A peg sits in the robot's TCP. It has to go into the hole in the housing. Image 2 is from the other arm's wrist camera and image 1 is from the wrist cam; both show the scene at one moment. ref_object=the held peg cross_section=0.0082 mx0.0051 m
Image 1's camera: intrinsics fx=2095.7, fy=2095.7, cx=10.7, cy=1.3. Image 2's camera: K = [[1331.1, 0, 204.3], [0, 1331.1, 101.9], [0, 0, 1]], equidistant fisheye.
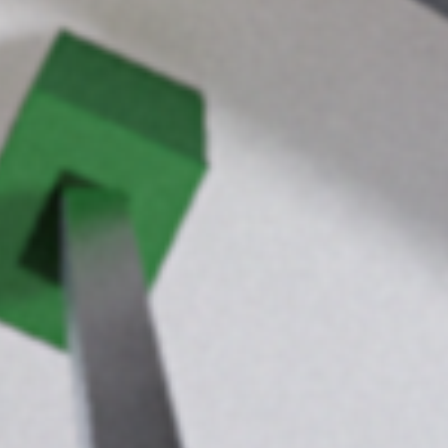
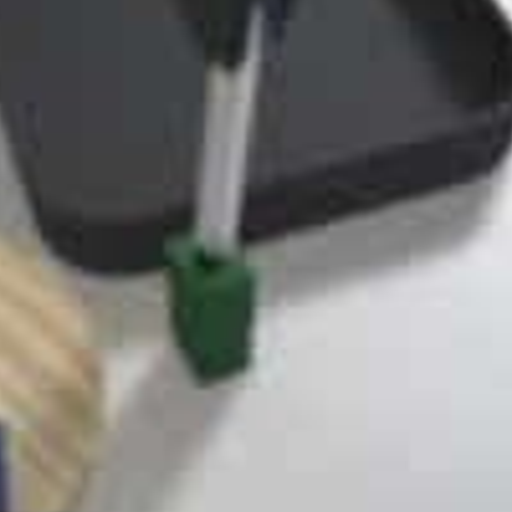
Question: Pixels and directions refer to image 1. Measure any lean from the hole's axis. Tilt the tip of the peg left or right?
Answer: Right
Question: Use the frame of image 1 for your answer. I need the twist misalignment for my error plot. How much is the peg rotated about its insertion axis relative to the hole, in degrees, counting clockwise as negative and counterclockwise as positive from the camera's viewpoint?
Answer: 24°
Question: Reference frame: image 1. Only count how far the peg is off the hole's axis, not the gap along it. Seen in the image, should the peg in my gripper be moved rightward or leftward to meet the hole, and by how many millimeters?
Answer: Leftward, 1.9 mm
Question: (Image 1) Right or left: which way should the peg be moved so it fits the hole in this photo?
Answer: left
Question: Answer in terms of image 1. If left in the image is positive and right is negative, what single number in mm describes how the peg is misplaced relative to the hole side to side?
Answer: -1.9 mm
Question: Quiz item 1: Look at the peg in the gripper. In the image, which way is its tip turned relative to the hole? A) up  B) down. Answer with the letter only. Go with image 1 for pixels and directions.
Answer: A
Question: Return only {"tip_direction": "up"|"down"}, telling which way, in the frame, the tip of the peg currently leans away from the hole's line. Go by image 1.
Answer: {"tip_direction": "up"}
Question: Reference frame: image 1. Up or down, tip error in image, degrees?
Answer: Up 2°
